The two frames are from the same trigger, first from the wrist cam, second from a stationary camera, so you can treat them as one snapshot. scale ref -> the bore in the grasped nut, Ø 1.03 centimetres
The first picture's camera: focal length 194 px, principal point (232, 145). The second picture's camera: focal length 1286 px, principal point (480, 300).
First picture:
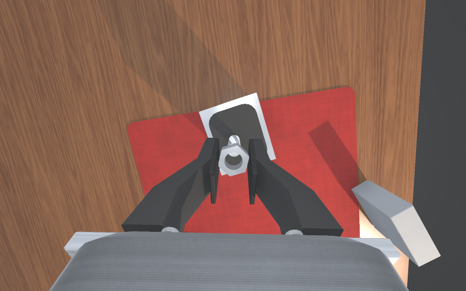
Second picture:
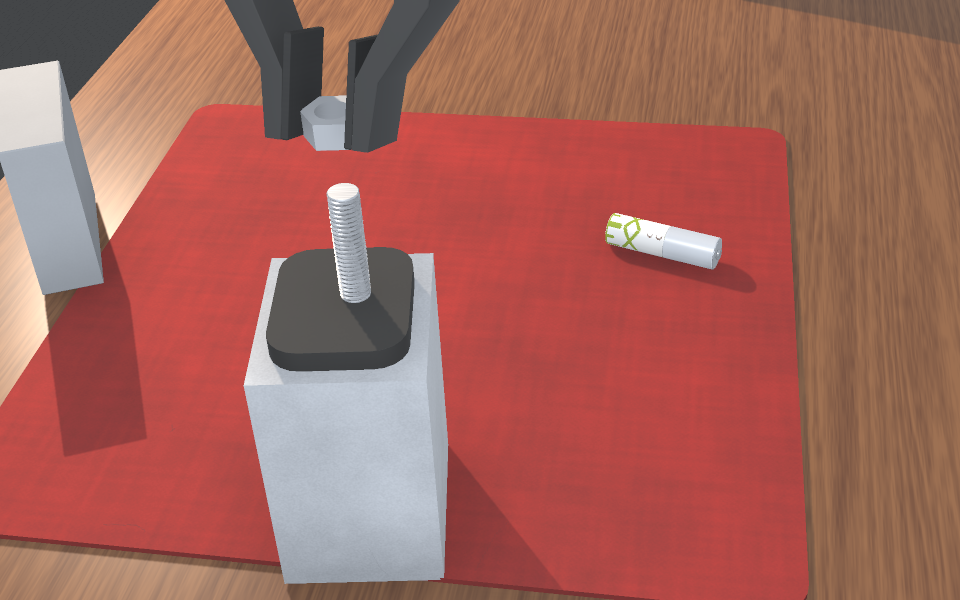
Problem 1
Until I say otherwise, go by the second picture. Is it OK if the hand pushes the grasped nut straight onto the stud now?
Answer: Yes. It's lined up and straight, so slide it straight on.
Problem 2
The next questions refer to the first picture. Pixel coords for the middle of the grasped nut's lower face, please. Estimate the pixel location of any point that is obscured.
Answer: (233, 157)
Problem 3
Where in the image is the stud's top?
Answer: (233, 150)
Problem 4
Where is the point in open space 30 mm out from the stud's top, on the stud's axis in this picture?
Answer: (233, 162)
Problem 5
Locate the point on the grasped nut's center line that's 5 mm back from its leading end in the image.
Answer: (233, 159)
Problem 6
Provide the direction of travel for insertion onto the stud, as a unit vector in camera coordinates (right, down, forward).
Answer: [0.01, -0.21, 0.98]
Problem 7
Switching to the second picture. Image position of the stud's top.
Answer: (342, 191)
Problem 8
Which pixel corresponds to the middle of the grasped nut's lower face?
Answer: (335, 136)
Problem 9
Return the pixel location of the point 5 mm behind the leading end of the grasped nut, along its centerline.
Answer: (333, 120)
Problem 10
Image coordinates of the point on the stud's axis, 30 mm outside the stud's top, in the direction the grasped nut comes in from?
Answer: (331, 101)
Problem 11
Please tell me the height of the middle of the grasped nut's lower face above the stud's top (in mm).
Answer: 19 mm
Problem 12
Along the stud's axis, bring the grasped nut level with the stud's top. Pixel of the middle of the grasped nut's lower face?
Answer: (342, 191)
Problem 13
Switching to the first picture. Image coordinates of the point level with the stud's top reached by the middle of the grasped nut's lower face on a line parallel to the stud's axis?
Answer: (233, 150)
